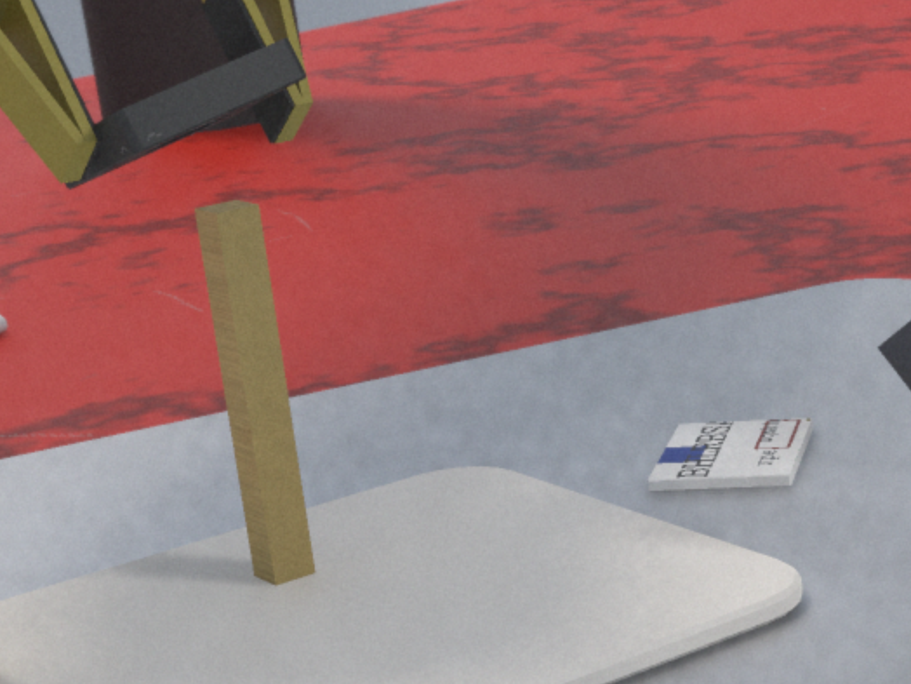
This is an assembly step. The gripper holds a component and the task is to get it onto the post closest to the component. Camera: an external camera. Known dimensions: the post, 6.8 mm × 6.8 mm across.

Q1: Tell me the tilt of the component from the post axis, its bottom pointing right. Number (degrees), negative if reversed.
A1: 18

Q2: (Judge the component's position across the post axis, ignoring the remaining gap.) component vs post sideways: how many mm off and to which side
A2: 4 mm, left

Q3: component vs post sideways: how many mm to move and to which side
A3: 4 mm, right

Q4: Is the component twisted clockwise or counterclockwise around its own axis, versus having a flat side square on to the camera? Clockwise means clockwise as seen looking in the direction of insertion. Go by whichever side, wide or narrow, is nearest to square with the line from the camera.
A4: counterclockwise

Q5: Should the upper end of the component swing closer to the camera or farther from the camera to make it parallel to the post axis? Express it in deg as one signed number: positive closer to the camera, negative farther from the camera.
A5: 10

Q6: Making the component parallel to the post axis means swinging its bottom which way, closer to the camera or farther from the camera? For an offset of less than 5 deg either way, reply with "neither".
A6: farther
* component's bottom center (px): (186, 134)
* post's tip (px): (226, 206)
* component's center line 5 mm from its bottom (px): (170, 102)
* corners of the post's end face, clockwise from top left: (194, 208), (236, 199), (258, 204), (216, 213)
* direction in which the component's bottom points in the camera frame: [0.41, 0.88, 0.22]
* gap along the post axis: 11 mm
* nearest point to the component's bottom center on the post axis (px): (214, 129)
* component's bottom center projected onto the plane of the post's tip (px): (199, 211)
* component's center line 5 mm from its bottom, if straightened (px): (181, 99)
